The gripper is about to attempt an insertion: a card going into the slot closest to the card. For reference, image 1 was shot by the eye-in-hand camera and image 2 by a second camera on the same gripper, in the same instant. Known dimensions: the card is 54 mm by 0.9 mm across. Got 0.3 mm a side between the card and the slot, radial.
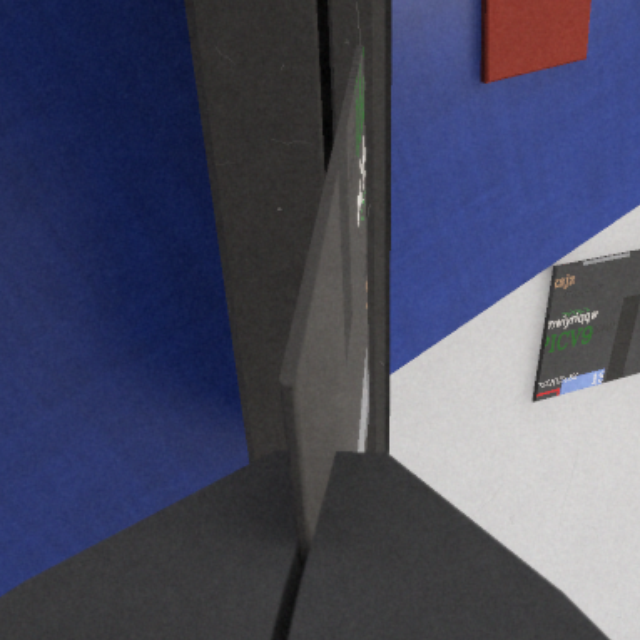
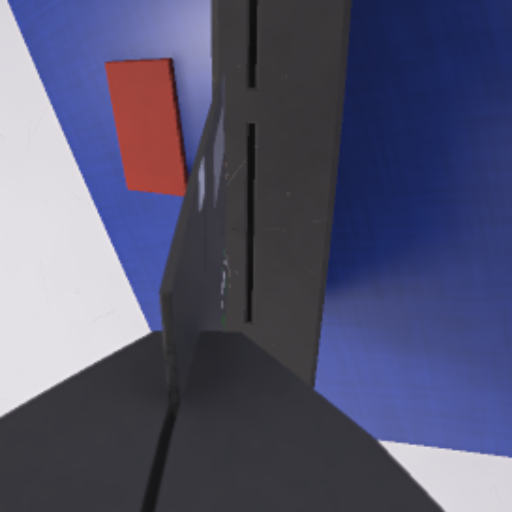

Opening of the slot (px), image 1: (327, 136)
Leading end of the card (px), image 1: (364, 253)
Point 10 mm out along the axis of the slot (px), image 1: (324, 152)
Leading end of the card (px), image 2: (223, 194)
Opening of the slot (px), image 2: (250, 231)
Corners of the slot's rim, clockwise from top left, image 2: (248, 127), (255, 127), (252, 319), (246, 319)
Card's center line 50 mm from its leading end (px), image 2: (208, 323)
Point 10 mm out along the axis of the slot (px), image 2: (248, 252)
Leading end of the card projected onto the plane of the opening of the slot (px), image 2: (226, 177)
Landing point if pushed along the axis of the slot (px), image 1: (364, 233)
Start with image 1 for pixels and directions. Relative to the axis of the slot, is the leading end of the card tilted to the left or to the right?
Right
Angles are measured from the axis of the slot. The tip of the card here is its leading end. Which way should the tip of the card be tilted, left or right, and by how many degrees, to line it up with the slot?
Left, 2 degrees
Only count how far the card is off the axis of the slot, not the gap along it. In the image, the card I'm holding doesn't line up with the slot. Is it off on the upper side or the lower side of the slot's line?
lower
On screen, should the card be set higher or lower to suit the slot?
higher
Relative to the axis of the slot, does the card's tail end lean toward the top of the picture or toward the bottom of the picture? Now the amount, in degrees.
Down, 3°
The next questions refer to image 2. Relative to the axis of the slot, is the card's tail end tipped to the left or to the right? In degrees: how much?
Right, 1°
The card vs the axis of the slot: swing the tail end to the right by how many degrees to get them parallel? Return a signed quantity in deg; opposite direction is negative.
-1
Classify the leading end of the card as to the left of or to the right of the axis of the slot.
Left
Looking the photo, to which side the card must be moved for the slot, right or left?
Right
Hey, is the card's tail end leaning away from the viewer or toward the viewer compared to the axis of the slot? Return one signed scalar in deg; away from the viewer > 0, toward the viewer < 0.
-3
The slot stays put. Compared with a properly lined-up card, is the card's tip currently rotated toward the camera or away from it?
The tip is rotated 3° away from the camera.
